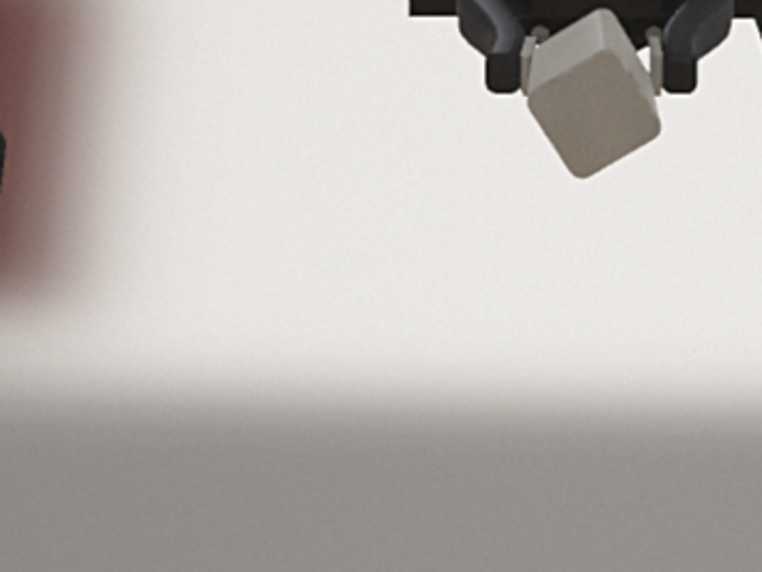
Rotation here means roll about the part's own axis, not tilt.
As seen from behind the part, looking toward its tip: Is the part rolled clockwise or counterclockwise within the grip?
clockwise

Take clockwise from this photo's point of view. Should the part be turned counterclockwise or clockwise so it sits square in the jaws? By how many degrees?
31 degrees clockwise

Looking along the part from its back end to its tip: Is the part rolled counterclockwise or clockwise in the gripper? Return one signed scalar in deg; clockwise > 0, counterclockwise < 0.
31

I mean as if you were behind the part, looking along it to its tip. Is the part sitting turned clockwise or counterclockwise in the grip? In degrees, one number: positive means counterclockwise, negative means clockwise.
-31
